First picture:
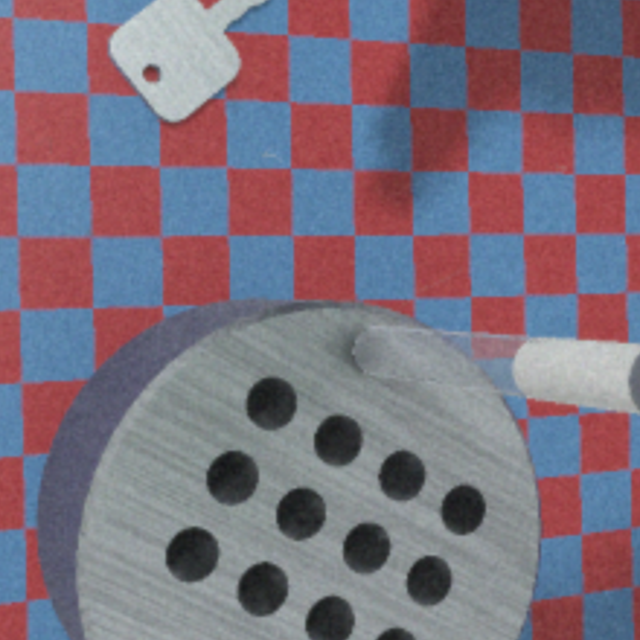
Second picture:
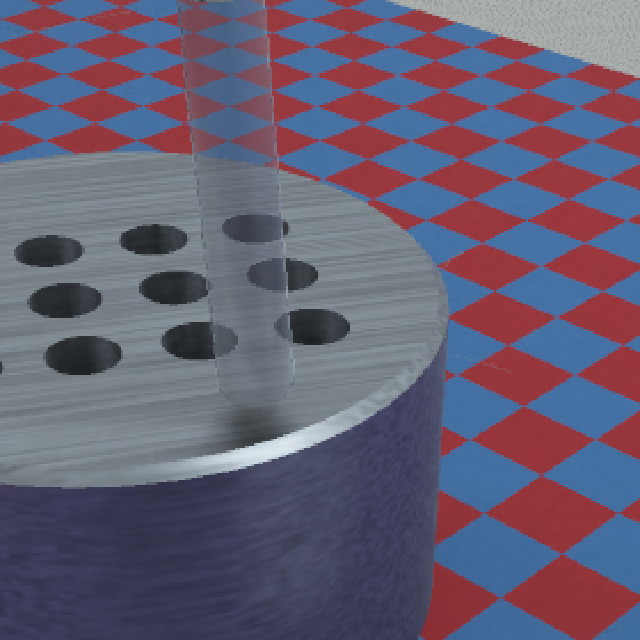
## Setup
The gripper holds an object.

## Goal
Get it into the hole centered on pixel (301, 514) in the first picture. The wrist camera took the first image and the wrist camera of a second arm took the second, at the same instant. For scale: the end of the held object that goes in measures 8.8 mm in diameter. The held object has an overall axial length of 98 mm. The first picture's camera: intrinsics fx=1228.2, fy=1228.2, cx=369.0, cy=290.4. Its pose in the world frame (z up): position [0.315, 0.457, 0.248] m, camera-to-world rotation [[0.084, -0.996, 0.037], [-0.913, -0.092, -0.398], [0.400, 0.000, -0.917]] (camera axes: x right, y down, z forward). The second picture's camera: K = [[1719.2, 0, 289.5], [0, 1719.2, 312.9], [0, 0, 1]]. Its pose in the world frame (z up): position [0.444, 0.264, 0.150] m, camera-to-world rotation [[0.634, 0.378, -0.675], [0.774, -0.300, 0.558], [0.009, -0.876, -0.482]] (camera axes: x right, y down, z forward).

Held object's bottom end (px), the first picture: [373, 350]
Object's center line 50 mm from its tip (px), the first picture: [544, 368]
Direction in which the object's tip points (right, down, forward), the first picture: [-0.49, -0.01, 0.87]
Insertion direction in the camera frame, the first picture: [-0.40, 0.00, 0.92]
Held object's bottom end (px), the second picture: [256, 387]
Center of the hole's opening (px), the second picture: [175, 287]
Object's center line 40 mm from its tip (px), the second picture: [226, 65]
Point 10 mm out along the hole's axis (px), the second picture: [173, 217]
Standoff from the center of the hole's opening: 3 mm
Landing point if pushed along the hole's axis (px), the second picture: [256, 407]
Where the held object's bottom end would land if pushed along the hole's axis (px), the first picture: [367, 349]

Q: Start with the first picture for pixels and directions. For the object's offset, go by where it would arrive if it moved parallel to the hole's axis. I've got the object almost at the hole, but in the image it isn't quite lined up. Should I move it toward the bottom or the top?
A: bottom

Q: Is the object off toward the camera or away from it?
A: away

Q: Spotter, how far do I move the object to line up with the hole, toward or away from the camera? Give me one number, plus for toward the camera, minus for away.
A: +4 mm

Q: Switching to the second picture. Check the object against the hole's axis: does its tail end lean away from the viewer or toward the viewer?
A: Toward

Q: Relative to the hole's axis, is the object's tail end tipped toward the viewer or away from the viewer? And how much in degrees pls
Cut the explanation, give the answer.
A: Toward, 3°
